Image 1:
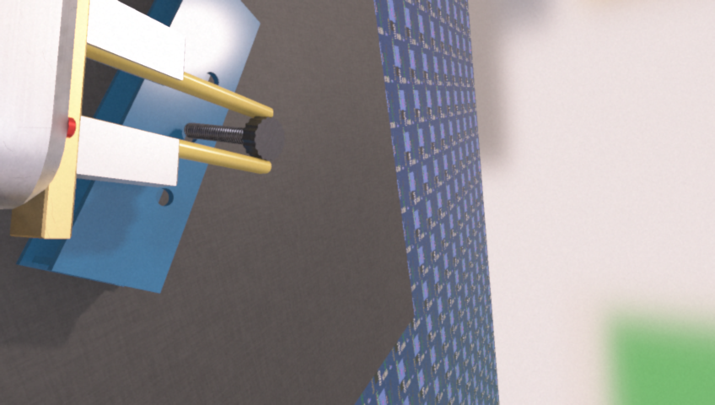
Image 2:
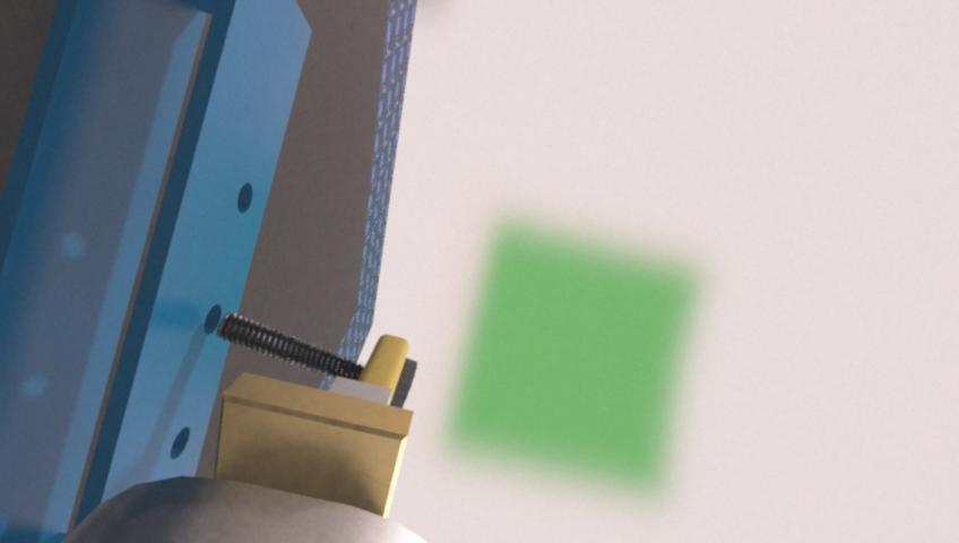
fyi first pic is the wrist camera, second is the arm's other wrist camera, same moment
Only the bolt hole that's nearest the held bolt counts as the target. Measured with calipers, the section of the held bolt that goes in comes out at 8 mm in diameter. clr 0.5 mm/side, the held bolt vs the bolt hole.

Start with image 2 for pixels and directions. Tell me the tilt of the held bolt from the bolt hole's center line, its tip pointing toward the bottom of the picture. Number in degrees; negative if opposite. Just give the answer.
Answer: -8
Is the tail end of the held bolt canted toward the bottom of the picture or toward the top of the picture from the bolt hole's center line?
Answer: Down
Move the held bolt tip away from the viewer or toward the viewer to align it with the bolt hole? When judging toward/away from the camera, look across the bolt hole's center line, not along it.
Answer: Away
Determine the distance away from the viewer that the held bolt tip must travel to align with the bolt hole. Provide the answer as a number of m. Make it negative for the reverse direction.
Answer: 0.0030
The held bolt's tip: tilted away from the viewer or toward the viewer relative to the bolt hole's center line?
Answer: Toward
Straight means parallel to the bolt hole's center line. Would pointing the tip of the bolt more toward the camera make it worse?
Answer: Yes
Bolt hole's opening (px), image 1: (190, 134)
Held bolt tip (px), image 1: (190, 130)
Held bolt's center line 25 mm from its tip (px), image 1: (224, 134)
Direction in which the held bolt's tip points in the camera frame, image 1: [-0.87, -0.17, 0.47]
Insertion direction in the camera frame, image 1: [-0.86, 0.02, 0.51]
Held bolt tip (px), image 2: (223, 324)
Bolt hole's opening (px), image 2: (213, 319)
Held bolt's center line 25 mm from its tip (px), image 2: (310, 356)
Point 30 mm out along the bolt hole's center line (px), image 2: (317, 344)
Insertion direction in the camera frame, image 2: [-0.97, -0.24, -0.06]
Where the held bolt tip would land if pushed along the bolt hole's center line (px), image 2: (207, 320)
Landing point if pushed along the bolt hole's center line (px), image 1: (185, 131)
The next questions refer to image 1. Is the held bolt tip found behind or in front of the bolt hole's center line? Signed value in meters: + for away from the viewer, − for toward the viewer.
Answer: -0.0023
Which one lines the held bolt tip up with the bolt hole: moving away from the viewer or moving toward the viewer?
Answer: Away
